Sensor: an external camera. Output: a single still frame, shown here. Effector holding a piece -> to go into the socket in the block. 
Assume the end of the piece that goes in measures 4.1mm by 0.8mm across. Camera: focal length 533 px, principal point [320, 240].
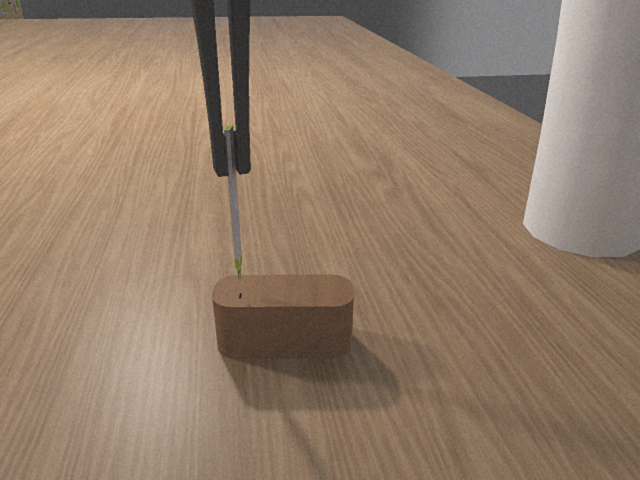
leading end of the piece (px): [239, 280]
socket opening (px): [240, 295]
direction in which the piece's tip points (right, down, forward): [-0.01, 0.88, 0.47]
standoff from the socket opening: 8.0 mm
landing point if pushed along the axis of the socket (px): [241, 294]
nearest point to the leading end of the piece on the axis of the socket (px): [239, 281]
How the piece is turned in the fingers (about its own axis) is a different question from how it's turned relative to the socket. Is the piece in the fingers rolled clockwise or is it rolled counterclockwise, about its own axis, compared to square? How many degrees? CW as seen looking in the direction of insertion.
Unclear from this view: somewhere between 38.0° clockwise and 9.0° counterclockwise. A closer look or another angle would help.
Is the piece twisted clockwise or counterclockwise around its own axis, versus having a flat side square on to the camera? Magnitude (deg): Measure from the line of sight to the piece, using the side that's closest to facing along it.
Unclear from this view: probably between 54.0° clockwise and 7.0° clockwise. I'd look again from closer, or from another side.
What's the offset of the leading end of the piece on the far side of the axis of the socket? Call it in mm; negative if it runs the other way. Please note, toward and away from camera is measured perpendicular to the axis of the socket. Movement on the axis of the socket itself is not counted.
1.1
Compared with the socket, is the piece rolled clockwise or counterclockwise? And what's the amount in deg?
Can't tell exactly from this view: somewhere between 26.0° clockwise and 21.0° counterclockwise. I'd look again from closer, or from another side.
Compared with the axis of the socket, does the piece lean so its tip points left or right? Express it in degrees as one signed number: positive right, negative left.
-0.1
